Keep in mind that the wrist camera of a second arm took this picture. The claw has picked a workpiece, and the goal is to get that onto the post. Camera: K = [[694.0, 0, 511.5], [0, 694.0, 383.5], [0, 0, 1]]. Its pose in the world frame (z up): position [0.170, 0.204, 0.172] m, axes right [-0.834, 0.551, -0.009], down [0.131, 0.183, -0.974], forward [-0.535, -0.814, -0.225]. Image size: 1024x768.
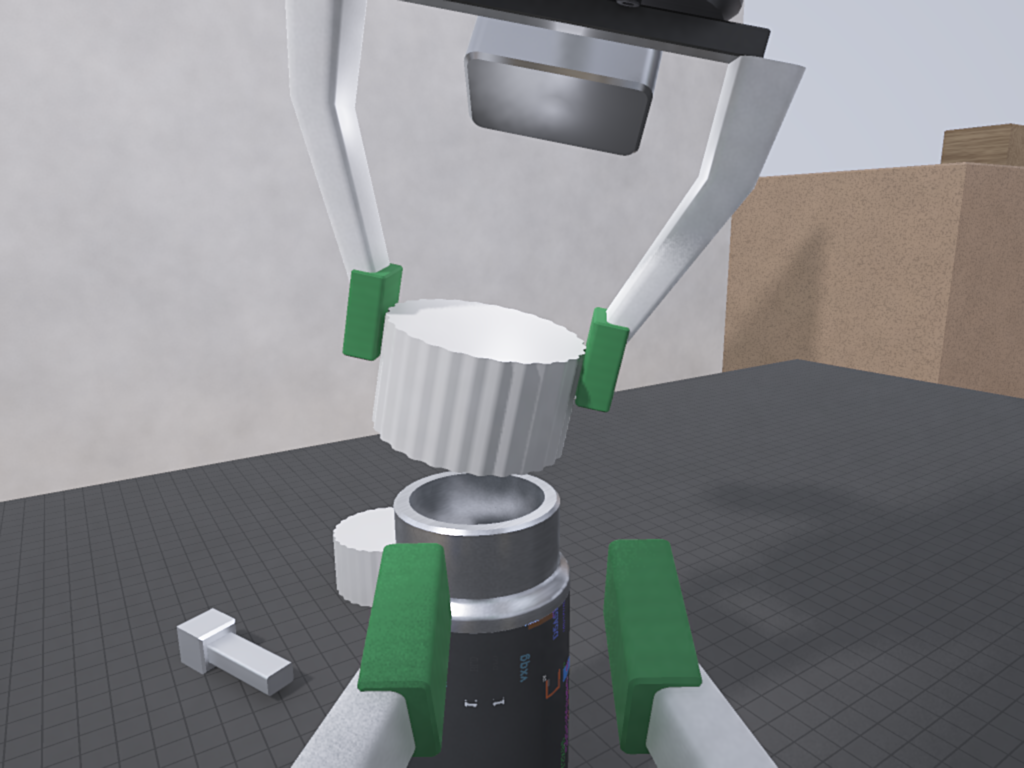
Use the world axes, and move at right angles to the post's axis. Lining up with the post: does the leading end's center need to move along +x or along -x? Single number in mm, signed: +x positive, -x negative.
-1.5
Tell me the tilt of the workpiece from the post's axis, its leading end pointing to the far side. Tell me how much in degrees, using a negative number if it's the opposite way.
7
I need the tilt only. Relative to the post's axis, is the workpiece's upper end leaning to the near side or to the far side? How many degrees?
7° to the near side
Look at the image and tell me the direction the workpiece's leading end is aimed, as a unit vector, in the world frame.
[0.10, -0.20, -0.97]
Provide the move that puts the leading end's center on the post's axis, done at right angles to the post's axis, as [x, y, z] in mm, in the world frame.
[-1.5, 0.9, 0.0]
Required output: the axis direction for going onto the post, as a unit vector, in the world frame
[0.00, 0.00, -1.00]
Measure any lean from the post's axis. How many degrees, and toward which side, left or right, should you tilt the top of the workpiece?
11 degrees, left
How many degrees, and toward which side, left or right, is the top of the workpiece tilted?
11 degrees, right
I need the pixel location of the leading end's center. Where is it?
(469, 429)
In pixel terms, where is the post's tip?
(477, 496)
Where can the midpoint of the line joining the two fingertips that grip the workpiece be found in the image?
(479, 373)
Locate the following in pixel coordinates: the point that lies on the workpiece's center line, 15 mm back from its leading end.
(478, 376)
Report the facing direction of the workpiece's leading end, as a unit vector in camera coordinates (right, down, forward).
[-0.18, 0.92, 0.33]
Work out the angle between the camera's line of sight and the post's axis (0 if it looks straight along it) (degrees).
68
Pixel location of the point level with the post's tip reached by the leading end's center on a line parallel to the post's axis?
(470, 496)
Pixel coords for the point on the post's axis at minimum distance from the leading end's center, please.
(475, 429)
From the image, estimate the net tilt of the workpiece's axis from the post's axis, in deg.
13
